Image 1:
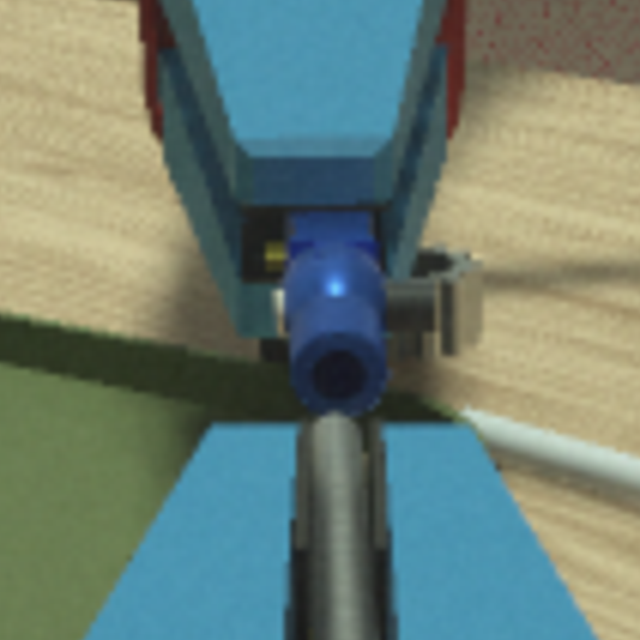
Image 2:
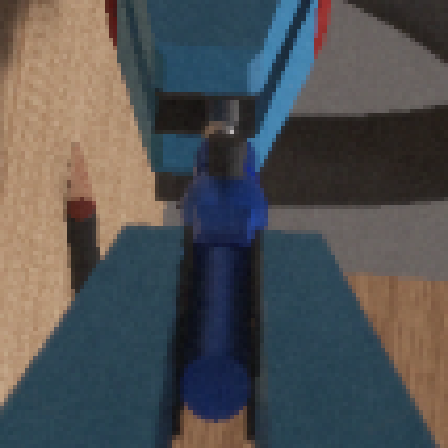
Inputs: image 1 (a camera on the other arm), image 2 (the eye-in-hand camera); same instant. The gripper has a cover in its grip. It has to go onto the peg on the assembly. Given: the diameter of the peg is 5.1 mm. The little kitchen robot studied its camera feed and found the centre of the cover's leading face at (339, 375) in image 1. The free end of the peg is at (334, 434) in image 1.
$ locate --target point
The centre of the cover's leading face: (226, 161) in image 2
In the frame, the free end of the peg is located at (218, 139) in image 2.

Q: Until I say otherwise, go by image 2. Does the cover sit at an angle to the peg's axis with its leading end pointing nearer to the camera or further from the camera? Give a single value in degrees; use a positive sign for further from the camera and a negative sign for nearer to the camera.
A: 0
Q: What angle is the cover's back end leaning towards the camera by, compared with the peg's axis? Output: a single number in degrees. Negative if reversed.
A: 0
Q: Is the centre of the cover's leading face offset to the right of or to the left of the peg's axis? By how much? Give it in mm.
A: 1.3 mm right
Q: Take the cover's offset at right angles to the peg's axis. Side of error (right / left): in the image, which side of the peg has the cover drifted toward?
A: Right
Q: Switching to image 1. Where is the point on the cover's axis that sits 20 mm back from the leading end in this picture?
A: (334, 299)
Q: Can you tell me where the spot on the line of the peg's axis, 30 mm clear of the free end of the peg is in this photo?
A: (327, 312)
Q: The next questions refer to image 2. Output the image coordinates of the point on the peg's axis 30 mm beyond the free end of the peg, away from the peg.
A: (214, 219)
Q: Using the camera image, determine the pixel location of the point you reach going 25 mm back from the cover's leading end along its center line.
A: (222, 232)
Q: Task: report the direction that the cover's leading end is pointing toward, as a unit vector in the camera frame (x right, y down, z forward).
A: [0.04, -0.49, 0.87]
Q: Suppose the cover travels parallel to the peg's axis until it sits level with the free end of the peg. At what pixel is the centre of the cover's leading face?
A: (227, 135)
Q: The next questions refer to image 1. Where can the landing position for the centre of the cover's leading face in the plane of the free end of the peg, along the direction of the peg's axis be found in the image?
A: (342, 421)
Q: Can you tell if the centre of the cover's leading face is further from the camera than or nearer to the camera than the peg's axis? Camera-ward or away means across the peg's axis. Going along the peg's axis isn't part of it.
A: Nearer
